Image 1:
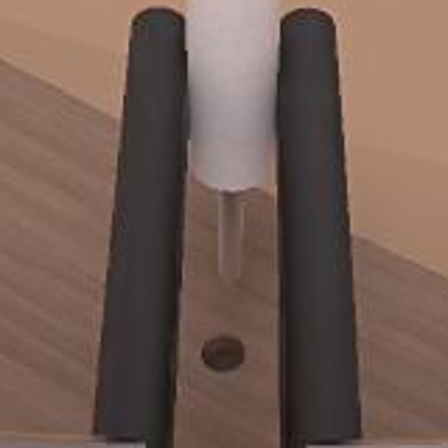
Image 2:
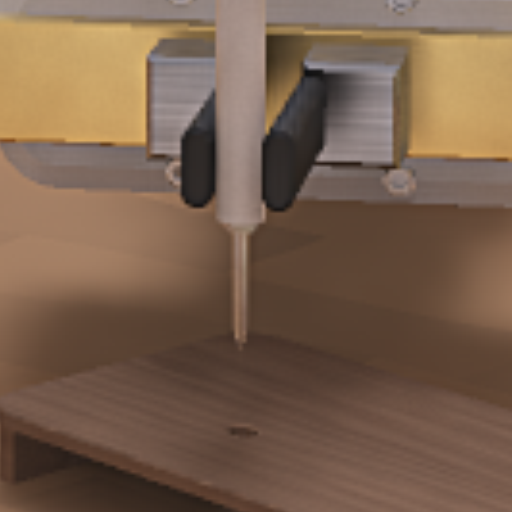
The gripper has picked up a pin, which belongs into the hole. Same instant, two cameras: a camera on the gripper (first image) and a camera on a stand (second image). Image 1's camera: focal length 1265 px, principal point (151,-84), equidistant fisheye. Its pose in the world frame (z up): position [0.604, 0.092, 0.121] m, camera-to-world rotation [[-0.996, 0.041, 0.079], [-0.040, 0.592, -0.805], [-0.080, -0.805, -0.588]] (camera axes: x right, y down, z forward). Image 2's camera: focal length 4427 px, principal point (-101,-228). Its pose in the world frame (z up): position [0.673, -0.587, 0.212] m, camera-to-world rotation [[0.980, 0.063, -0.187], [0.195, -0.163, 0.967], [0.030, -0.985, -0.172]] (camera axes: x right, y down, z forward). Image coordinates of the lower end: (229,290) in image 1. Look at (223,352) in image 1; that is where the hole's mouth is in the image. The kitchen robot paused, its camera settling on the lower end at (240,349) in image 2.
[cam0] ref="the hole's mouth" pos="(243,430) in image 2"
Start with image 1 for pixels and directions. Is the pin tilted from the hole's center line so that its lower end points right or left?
left
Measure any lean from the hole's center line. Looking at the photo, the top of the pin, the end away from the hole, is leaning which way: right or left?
right
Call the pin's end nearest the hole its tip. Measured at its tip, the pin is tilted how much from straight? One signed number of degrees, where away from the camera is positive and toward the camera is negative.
+2°
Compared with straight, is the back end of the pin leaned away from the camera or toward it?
Toward the camera
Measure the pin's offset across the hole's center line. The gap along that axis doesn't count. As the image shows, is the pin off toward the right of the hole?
Yes
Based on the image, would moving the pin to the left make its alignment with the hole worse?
No
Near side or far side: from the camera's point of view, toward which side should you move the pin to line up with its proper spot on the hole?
Far side
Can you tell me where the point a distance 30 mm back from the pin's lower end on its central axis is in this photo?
(232,66)
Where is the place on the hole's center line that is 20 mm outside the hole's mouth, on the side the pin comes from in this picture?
(214,229)
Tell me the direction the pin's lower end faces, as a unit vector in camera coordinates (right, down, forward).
[0.04, 0.79, 0.61]
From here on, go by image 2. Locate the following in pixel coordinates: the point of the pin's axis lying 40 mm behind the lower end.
(241,74)
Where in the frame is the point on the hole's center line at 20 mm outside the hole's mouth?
(249,295)
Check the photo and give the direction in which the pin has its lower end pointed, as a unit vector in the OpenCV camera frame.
[0.01, 0.99, 0.13]
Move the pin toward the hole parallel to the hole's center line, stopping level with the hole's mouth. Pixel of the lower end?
(236,428)
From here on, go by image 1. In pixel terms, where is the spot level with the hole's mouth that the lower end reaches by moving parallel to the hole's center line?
(233,358)
